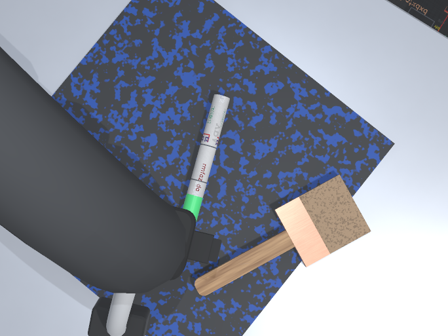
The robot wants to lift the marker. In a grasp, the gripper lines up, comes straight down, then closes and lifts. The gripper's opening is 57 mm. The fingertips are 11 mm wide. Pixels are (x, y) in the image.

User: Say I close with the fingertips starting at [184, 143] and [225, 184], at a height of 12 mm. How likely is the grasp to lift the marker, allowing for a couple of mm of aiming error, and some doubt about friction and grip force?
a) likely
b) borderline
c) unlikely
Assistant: c
